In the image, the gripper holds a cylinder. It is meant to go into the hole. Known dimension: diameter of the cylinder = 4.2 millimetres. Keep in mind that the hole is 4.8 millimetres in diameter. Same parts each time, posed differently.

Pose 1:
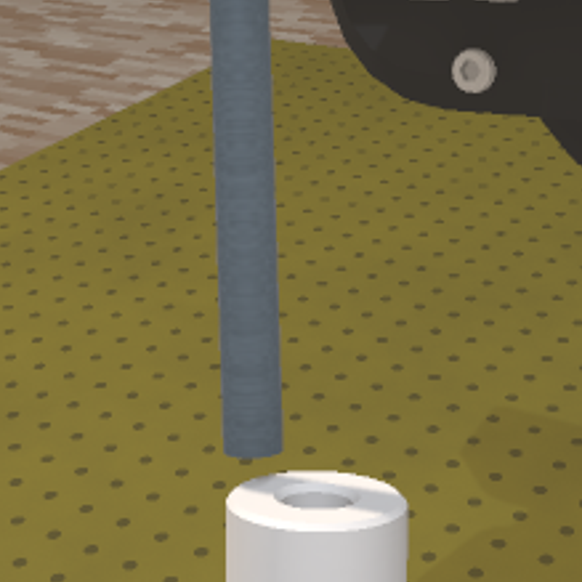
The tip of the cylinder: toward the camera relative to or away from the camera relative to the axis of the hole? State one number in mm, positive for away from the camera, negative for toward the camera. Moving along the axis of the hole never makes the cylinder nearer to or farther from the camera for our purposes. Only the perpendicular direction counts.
3.1

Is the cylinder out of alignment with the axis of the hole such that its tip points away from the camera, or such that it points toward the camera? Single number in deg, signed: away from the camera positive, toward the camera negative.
-1

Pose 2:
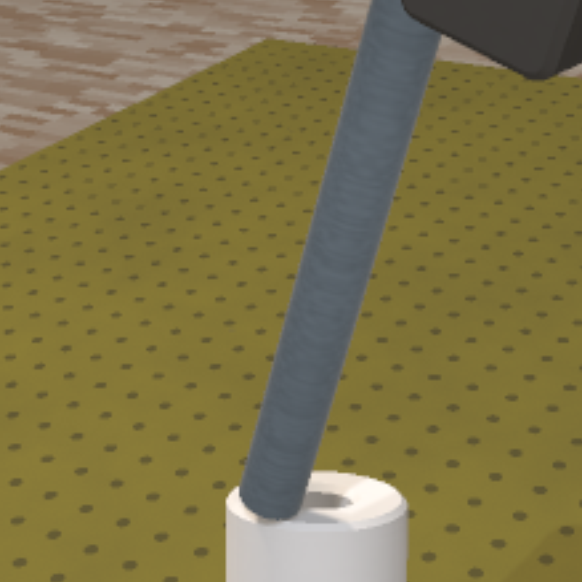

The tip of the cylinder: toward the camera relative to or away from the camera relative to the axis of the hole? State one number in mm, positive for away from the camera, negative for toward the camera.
-3.9

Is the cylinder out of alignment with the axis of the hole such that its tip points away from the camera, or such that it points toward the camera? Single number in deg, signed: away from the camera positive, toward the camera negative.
26

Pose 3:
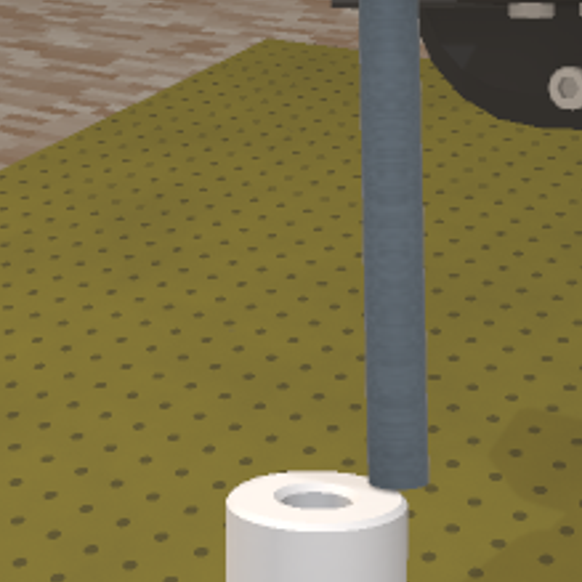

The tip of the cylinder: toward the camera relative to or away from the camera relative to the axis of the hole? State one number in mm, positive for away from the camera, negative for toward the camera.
3.0

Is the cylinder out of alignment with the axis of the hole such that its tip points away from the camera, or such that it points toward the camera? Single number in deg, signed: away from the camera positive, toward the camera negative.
-1

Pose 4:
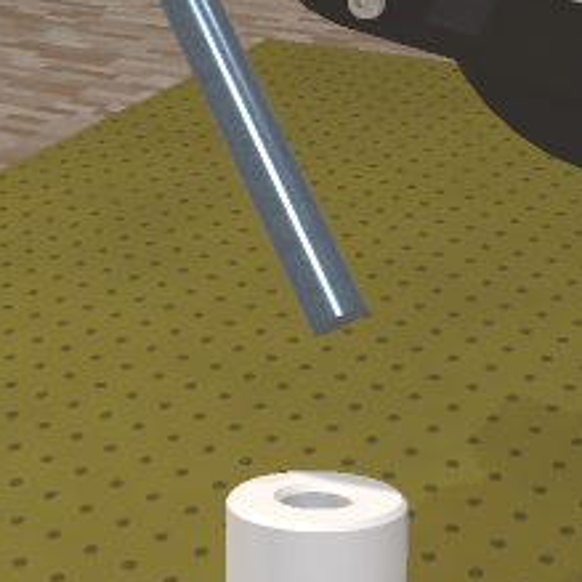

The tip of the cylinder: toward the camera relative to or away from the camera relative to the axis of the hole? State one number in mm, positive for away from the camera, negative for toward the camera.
1.8

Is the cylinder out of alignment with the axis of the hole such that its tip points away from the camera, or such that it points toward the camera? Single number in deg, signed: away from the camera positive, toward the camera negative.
-23

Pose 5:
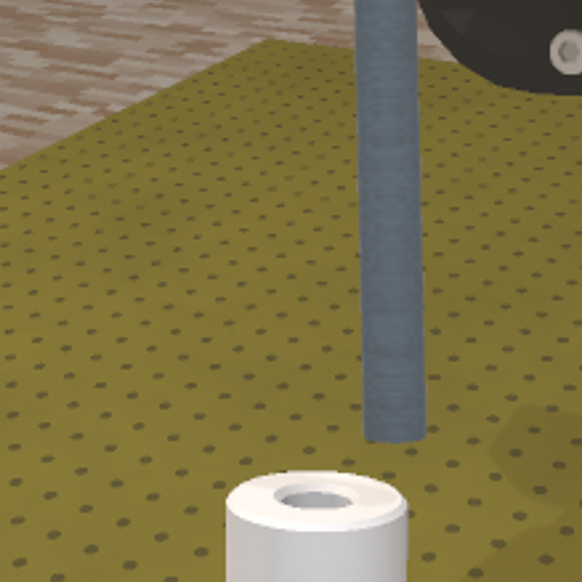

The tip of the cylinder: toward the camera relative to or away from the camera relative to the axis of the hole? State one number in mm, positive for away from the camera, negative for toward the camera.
-0.6

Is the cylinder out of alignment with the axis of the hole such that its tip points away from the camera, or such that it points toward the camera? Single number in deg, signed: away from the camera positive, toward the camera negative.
-1

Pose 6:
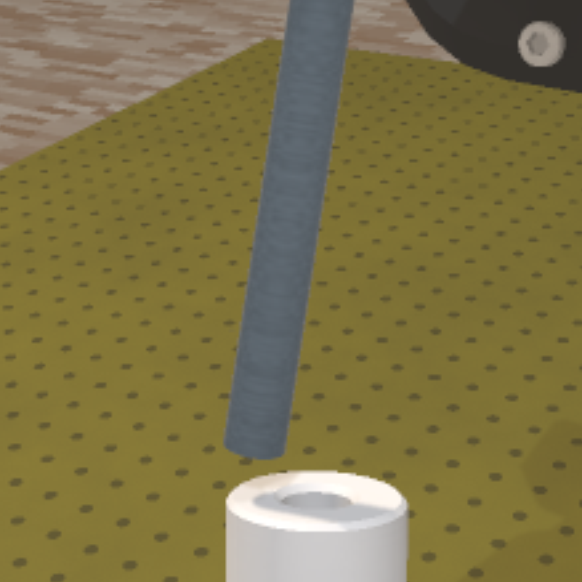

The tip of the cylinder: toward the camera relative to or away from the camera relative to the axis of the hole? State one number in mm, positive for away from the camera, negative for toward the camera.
-0.2

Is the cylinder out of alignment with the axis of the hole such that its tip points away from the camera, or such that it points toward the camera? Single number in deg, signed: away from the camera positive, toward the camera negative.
6
